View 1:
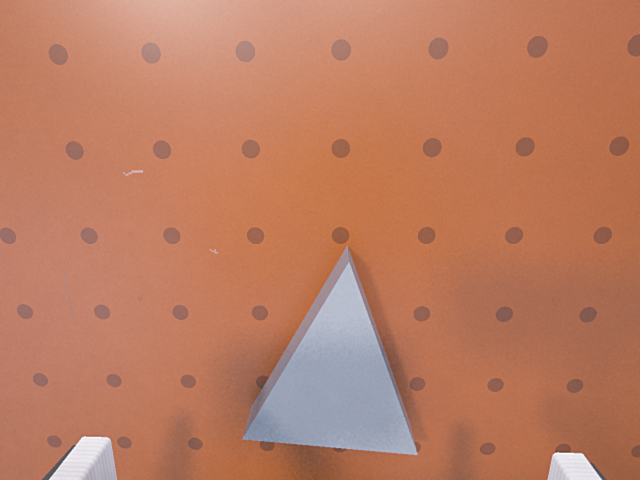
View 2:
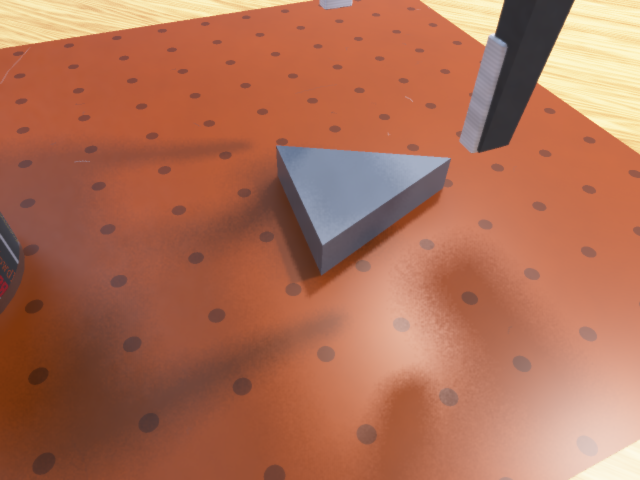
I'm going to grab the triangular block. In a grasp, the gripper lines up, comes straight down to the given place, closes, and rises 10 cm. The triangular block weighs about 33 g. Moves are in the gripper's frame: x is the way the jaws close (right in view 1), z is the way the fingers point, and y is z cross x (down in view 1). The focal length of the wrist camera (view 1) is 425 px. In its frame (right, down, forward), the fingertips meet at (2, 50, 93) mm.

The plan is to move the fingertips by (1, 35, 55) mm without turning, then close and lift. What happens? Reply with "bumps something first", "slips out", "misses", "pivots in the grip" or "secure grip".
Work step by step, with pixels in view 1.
Open fingertips: (202, 420) and (461, 429)
Their height above the table: 9 mm
Way in: clear.
The fingers overlap it by 8 mm from their tips.
Width at the pads: 61 mm
Once gripped, the pads press on it head-on.
Weight: about 33 g
Center of mass: (335, 376), 21 mm horizontally from the middle of where it's gripped
The pads can hold that.
Answer: secure grip
